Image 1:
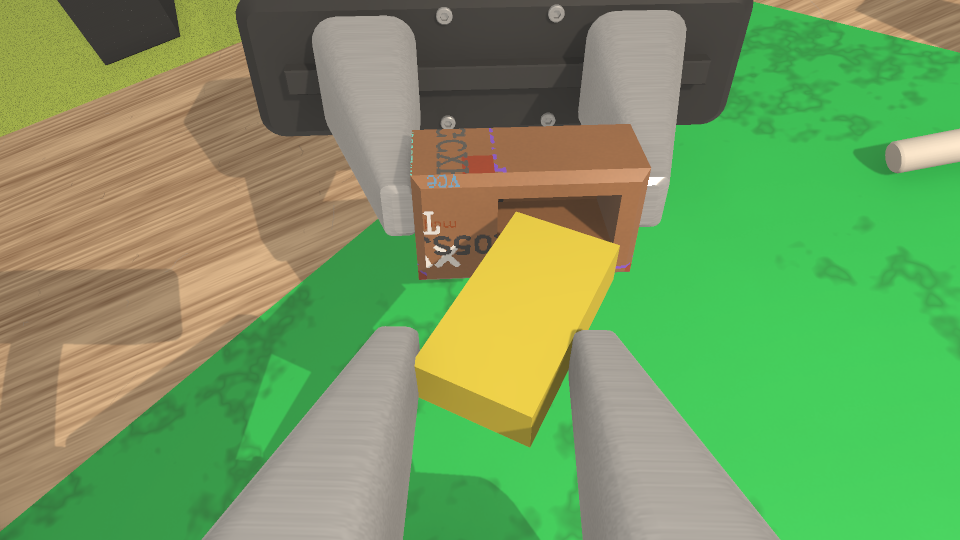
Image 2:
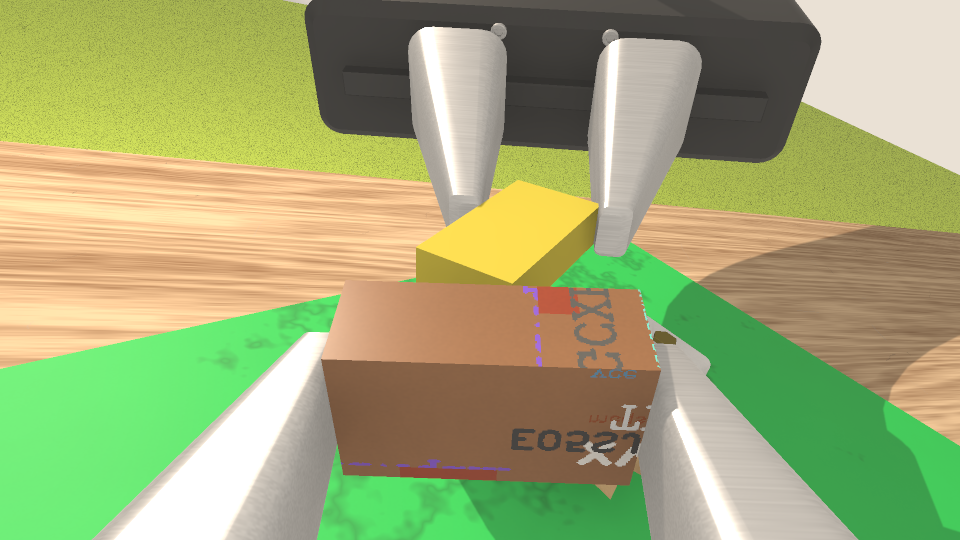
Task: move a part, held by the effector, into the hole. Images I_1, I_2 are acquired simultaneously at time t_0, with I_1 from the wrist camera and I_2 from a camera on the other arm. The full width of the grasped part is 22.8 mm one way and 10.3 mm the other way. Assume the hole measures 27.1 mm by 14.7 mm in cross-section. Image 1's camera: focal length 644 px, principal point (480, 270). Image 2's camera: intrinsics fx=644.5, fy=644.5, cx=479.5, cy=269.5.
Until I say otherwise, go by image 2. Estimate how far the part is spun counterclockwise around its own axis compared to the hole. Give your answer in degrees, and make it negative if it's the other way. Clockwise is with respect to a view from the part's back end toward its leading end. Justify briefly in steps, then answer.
Across its leading end, its midline runs from (415, 268) to (510, 306)
Matched to the hole, that would run from (415, 268) to (510, 306)
So it's rolled about 0°
So: 0

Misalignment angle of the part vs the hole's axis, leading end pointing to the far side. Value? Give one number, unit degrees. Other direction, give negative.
-5

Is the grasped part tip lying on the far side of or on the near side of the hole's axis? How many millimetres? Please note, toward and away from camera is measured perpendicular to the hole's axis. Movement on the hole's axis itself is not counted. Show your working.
Image 2: leading end at (461, 286), hole at (457, 328)
Image 1: leading end at (564, 245), hole at (557, 223)
Let g be the gap along the axis, d the offset away from image 2's camera, and s the offset to the right in image 2
s ≈ 0.0 mm
In image 2 it looks 8.3 mm out along the axis: 0.69 g - 0.73 d = 8.3
In image 1 it looks 4.8 mm out along the axis: 0.63 g + 0.76 d - 0.16 s = 4.8
Solving: g = 10.0 mm, d = -1.9 mm
So: Near side, 1.9 mm

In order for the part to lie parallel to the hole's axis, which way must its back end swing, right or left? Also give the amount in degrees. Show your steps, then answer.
Leading end at (461, 286)
30 mm back along its center line: (531, 230)
If it were straight, that would be at (468, 206)
The difference has a component of 65.2 px right
At about 4.23 px/mm, that's 65.2 / 4.23 = 15.4 mm
Its back end leans asin(15.4 / 30) = 31° that way, so its leading end points left
So: Left, 31°
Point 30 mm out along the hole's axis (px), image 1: (581, 320)
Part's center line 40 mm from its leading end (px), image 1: (477, 393)
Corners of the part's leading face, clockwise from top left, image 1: (516, 211), (620, 245), (613, 279), (515, 245)
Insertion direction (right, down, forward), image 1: [-0.06, -0.66, 0.75]
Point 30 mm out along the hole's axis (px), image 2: (465, 237)
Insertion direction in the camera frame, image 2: [-0.03, 0.62, -0.79]
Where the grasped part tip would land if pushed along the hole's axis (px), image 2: (458, 320)
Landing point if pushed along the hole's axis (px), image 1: (557, 216)

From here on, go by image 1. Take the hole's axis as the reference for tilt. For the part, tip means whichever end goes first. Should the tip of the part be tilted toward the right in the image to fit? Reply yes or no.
no

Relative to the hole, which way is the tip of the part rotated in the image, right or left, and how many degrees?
Right, 31 degrees
